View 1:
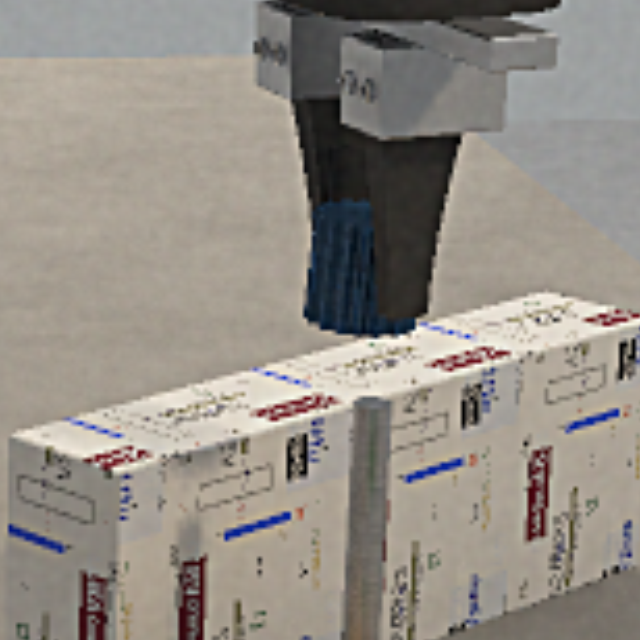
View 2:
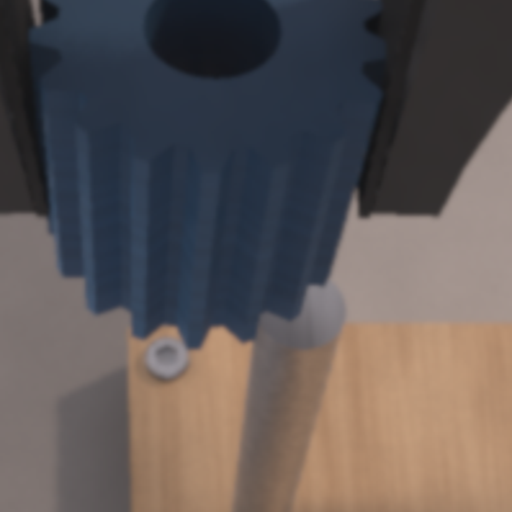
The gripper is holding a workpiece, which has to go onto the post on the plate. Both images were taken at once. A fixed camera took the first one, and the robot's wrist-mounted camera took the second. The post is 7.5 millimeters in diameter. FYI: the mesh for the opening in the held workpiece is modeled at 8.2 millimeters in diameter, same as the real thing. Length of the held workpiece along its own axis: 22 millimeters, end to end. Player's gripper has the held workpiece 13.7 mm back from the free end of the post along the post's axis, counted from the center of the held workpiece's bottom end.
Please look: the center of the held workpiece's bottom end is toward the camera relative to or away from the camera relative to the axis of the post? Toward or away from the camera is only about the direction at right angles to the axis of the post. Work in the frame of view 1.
away
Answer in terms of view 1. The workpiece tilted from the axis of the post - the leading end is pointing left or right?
left
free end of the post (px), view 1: [372, 402]
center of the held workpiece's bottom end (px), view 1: [359, 322]
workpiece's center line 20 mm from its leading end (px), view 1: [370, 223]
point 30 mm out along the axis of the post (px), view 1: [380, 252]
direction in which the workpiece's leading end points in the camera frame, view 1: [-0.07, 0.95, 0.31]
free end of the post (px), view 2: [301, 308]
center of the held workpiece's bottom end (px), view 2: [195, 220]
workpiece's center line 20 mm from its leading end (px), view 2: [210, 46]
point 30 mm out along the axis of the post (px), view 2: [342, 105]
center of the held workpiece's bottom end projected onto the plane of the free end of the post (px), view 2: [193, 300]
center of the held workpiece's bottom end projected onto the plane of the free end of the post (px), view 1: [355, 388]
